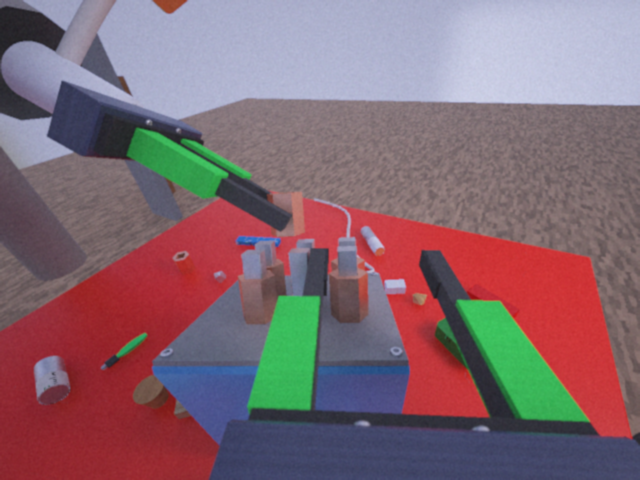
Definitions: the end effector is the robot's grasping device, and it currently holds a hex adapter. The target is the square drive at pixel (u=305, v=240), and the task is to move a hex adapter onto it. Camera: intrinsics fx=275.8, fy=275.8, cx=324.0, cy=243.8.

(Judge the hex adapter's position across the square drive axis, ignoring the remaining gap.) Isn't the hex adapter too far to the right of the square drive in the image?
No
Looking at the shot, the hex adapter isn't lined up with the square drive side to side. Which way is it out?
Left
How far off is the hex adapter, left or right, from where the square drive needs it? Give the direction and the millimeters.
13 mm left
